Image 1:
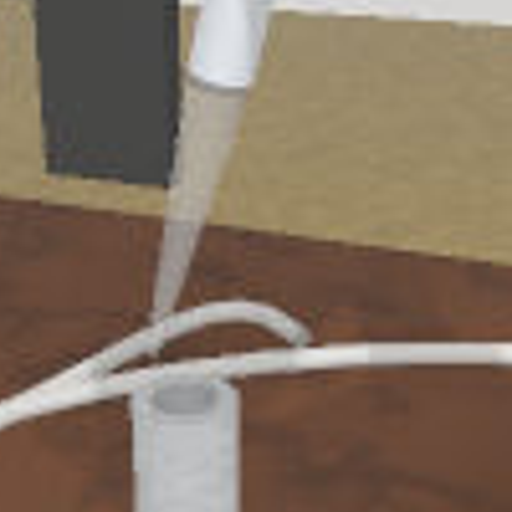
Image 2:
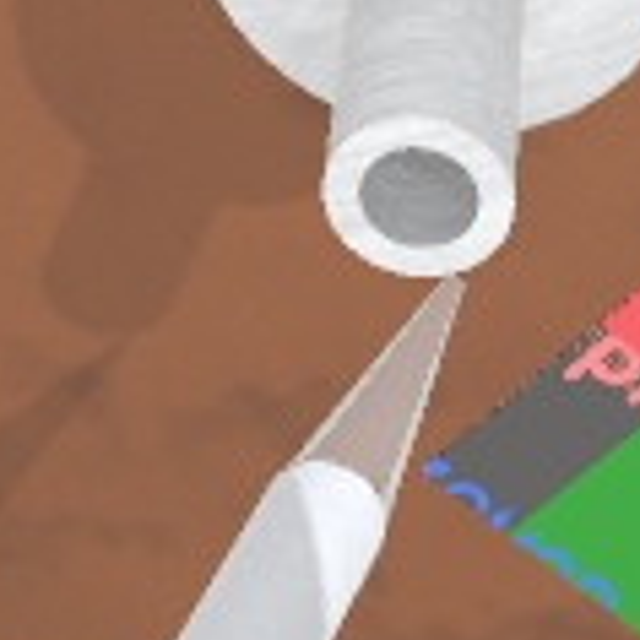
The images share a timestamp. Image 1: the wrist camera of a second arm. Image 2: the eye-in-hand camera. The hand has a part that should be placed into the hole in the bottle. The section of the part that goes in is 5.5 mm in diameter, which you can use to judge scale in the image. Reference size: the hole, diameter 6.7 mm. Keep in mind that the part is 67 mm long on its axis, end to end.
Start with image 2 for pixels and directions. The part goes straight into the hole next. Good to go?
Not yet. Tilt the part's tail end 11 deg right and 9 deg farther from the camera, pivoting on its tip. Move the part 2.3 mm left and 2.4 mm closer to the camera. Then guide it straight in.
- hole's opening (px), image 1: (184, 398)
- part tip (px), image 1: (151, 353)
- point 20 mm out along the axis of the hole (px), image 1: (180, 209)
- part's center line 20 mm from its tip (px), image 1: (196, 169)
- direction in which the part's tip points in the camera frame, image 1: [-0.23, 0.85, 0.47]
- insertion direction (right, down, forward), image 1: [0.01, 0.90, 0.43]
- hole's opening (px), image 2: (419, 198)
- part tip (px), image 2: (454, 282)
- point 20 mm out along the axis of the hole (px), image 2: (400, 405)
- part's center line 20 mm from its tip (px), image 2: (369, 435)
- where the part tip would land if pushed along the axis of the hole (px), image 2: (457, 238)
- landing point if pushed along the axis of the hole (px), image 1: (153, 393)
